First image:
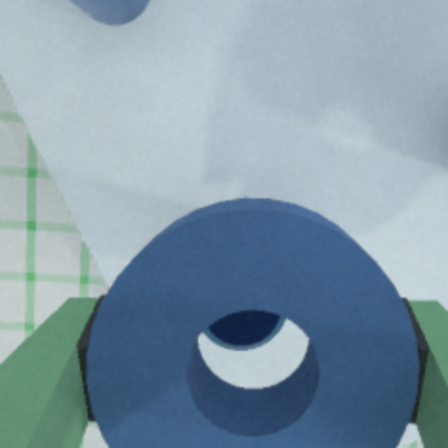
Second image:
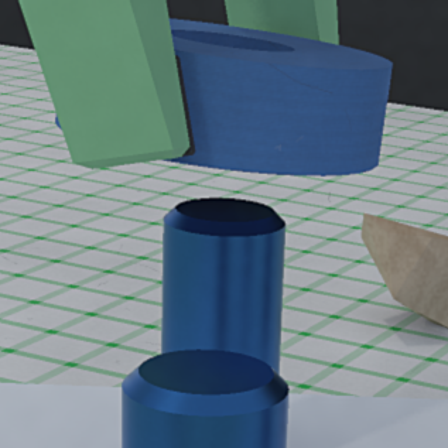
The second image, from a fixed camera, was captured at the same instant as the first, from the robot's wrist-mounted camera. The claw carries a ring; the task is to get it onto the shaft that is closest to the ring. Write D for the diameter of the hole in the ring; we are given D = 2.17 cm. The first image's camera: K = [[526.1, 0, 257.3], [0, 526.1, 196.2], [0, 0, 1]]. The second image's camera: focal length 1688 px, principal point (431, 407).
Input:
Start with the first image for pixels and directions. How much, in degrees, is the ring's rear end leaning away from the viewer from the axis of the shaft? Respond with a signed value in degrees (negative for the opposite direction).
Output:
-4

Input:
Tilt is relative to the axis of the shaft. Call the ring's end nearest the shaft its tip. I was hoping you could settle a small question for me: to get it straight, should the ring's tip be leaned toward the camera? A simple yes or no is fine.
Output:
Yes

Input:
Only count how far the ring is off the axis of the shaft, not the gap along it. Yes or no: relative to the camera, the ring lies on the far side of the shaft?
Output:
Yes

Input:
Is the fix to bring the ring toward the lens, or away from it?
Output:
Toward the lens, 1.0 mm.

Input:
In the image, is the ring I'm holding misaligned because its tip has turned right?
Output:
Yes

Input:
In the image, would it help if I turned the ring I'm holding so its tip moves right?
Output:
No

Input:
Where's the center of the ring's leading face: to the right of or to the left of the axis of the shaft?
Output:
right

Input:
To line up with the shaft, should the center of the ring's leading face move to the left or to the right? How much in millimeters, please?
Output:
1.3 mm left
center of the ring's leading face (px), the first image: (253, 335)
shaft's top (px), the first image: (242, 309)
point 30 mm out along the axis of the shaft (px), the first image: (253, 378)
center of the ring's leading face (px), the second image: (219, 142)
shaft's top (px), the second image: (225, 209)
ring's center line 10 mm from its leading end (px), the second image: (225, 82)
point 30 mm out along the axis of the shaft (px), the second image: (230, 32)
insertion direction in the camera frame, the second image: [-0.07, 0.93, 0.35]
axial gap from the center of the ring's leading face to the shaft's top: 11.8 mm
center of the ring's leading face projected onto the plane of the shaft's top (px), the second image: (217, 210)
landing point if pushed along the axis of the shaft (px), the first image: (248, 312)
